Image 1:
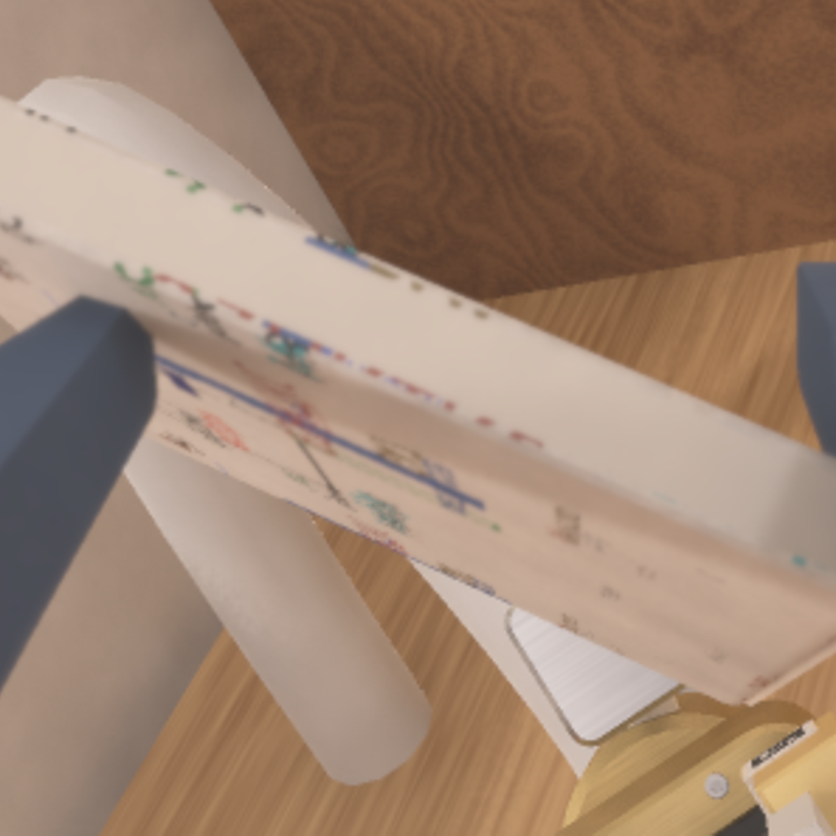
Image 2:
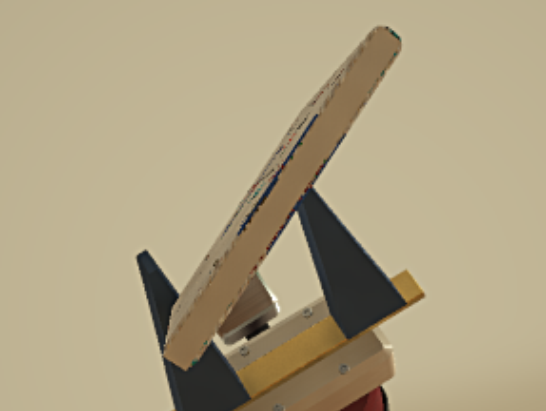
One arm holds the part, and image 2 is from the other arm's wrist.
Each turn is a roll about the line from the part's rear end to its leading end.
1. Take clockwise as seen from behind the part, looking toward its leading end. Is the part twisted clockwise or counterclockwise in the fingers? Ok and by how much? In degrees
26° clockwise
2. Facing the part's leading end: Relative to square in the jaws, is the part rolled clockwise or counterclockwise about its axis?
Counterclockwise
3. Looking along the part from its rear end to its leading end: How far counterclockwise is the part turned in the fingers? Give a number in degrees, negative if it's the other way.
-26
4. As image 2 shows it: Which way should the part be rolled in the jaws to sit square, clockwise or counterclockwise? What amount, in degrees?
26° clockwise
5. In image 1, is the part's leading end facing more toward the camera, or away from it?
Away
